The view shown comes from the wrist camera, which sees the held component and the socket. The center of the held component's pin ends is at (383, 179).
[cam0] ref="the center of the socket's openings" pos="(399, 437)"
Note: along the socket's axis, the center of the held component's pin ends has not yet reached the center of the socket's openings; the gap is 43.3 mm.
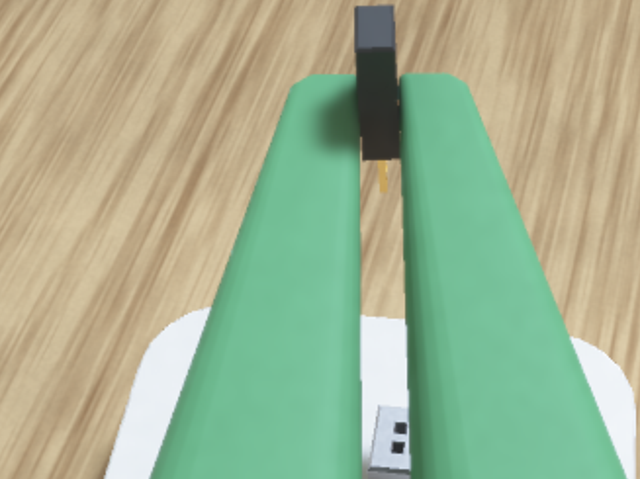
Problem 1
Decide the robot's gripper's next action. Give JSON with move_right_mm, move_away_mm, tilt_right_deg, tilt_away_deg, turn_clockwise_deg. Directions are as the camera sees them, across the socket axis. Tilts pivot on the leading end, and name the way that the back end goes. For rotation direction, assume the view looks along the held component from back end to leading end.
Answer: {"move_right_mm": 0.1, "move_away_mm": -0.1, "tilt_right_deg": 0, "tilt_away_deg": 0, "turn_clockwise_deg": 9}
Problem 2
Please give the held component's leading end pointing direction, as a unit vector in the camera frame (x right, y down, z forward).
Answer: [0.04, 0.76, 0.64]
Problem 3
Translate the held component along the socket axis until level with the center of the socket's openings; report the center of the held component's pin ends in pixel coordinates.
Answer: (398, 437)
